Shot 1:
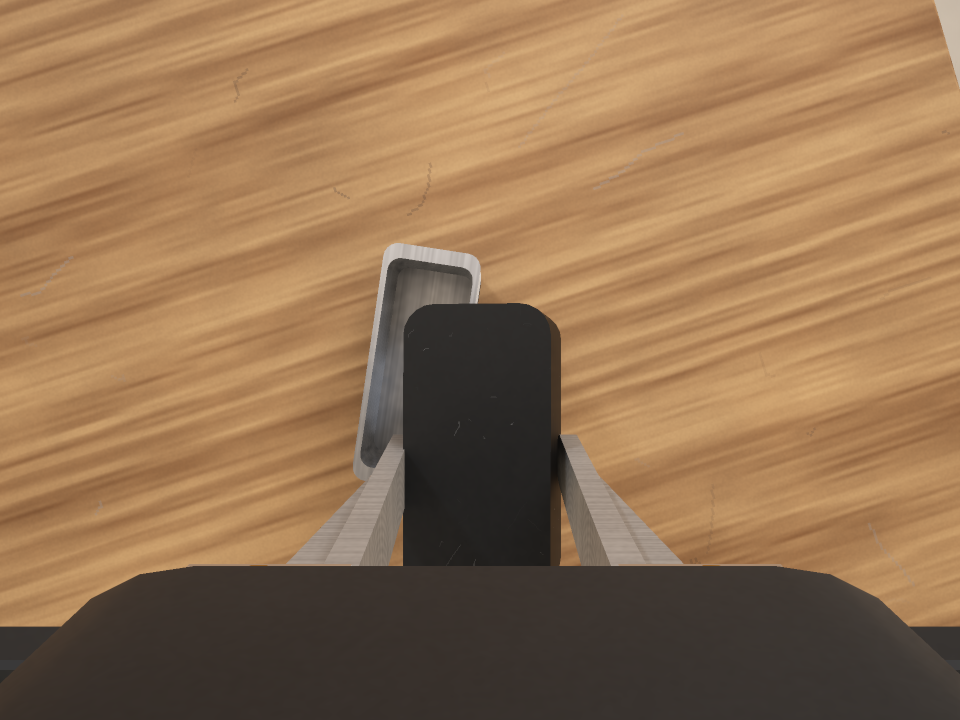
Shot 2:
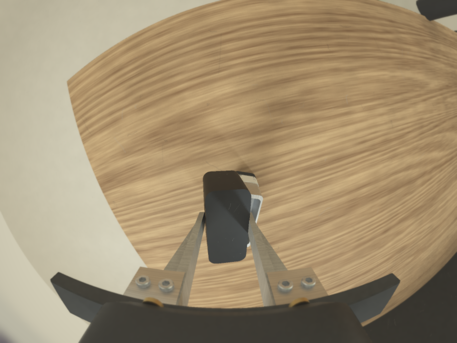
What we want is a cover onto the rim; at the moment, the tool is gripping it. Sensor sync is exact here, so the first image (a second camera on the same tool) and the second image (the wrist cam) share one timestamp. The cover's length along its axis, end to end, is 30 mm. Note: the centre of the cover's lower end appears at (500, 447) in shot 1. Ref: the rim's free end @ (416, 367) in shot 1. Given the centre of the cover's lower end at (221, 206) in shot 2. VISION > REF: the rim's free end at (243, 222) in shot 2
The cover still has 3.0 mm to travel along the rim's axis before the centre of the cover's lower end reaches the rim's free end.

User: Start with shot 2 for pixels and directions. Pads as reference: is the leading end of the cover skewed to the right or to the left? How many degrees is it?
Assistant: left, 9°
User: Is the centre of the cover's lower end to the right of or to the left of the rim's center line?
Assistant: left
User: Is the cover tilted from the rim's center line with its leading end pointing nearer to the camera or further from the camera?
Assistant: nearer
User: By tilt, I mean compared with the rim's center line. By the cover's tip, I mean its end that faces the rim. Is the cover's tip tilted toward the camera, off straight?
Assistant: Yes.
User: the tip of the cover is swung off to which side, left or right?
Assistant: left
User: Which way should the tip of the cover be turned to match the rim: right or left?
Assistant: Right
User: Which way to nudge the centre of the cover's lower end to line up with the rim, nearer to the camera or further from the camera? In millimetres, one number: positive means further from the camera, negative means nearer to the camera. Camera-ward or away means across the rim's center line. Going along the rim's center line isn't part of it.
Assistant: 17
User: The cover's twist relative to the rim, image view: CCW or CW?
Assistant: CCW
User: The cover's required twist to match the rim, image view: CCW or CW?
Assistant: CW
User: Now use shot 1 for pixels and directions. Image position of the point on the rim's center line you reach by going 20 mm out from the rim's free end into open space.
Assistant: (408, 372)
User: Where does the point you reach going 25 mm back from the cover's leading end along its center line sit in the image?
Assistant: (480, 463)
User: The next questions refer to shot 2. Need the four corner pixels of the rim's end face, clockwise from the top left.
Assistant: (236, 192), (263, 196), (249, 247), (225, 244)
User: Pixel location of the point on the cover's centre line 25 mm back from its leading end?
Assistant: (226, 226)
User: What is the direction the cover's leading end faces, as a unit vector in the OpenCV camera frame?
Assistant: [-0.15, -0.34, 0.93]
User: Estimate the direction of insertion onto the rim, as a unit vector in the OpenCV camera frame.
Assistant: [0.03, -0.32, 0.95]
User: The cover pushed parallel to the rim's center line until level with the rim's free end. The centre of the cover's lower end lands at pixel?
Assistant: (221, 204)
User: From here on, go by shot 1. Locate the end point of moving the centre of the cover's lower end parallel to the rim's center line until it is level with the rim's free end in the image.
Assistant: (499, 445)
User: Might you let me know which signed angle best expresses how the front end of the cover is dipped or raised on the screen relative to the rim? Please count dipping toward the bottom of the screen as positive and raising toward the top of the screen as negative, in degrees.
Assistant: +2°
